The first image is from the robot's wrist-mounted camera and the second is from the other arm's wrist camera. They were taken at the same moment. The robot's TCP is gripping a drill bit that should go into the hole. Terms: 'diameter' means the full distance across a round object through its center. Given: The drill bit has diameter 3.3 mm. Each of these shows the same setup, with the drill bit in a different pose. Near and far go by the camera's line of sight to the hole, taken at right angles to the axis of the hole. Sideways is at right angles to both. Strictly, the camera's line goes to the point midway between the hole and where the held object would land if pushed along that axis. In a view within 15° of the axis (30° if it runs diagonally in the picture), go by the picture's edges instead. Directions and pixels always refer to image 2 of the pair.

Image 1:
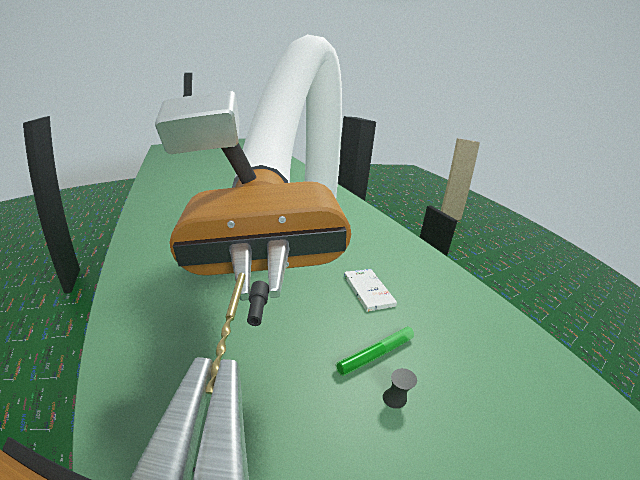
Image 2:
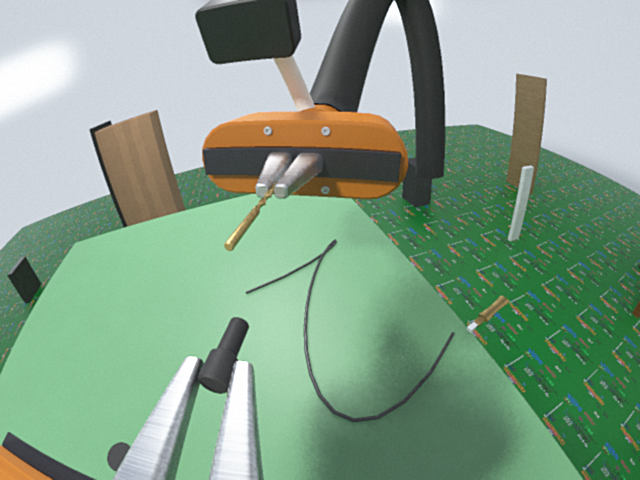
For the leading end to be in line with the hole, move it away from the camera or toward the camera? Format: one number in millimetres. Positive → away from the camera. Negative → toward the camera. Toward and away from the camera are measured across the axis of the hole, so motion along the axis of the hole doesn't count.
27
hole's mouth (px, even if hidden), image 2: (239, 324)
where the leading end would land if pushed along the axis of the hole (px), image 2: (225, 251)
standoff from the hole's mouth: 3 mm

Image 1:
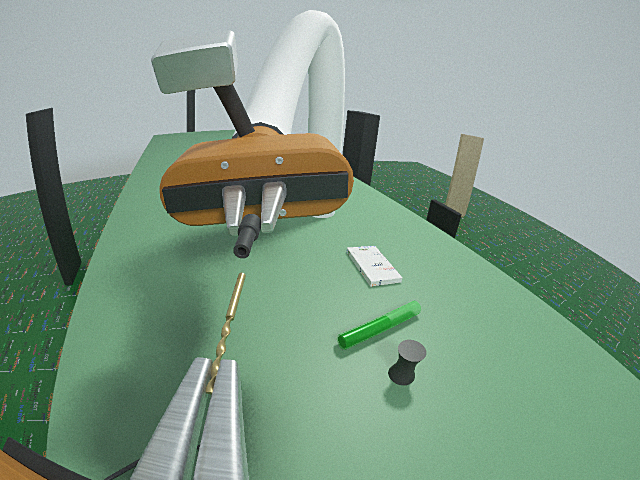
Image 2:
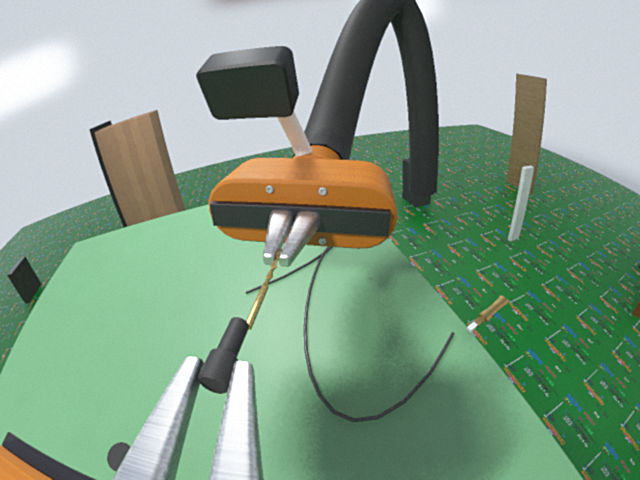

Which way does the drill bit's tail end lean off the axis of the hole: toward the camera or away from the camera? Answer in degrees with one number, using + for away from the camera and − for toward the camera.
0

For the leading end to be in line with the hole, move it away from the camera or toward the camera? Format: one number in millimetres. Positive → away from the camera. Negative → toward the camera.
-7
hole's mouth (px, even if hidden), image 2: (239, 324)
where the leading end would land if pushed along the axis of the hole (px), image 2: (242, 339)
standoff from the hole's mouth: 6 mm

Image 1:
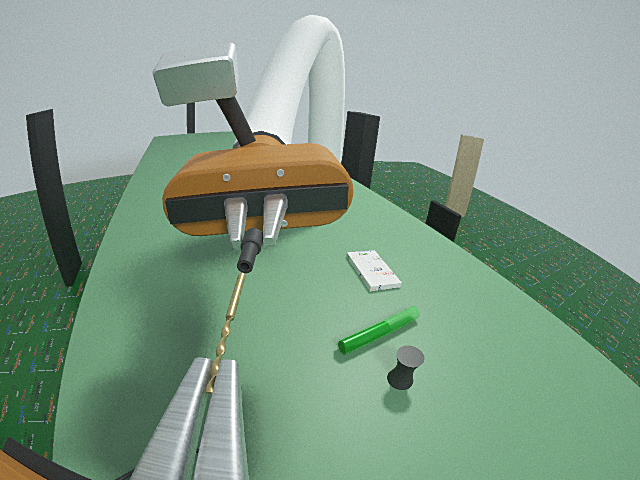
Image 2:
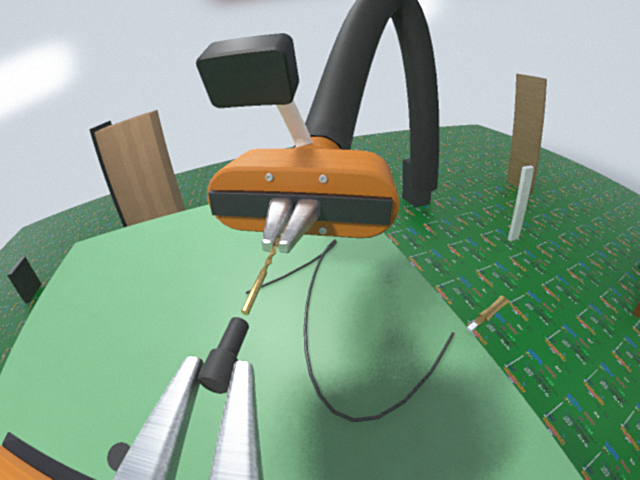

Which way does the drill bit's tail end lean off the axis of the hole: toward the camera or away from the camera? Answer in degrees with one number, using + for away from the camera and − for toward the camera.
0

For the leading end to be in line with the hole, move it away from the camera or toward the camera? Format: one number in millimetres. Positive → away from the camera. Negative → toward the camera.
0
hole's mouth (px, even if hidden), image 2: (239, 324)
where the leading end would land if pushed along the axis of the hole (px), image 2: (239, 324)
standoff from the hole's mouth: 6 mm

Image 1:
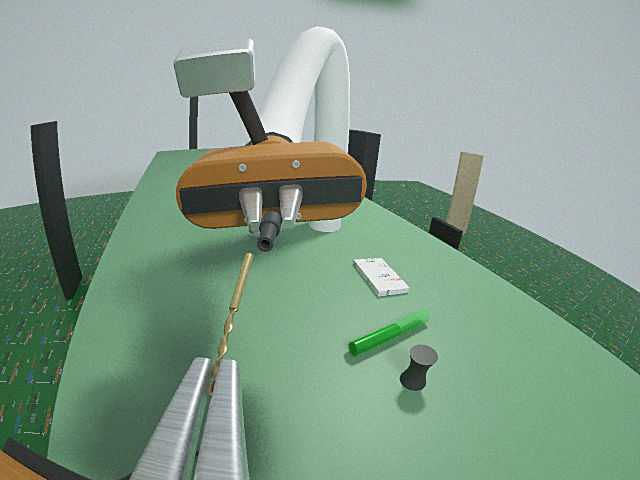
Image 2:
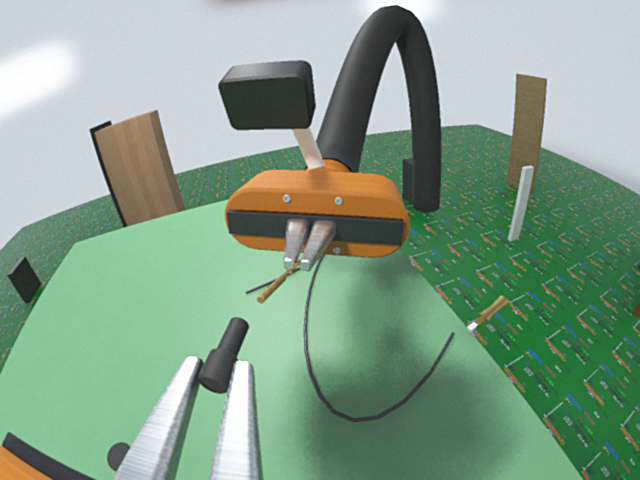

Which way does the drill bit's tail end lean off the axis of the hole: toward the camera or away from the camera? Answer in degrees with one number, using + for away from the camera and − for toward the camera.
14

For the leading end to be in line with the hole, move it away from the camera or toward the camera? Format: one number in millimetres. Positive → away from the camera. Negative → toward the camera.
3
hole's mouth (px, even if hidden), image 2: (239, 324)
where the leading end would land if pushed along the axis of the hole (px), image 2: (250, 322)
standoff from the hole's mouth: 12 mm
